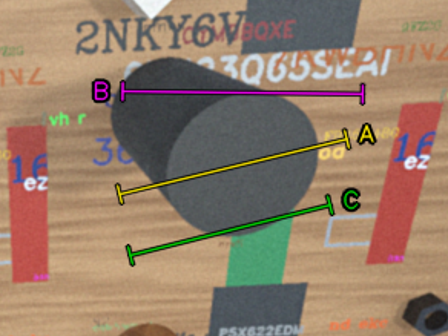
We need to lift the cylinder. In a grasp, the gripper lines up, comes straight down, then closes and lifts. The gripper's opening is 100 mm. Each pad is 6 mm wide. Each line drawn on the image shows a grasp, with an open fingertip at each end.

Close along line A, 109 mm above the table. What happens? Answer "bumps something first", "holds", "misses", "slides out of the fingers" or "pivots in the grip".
holds
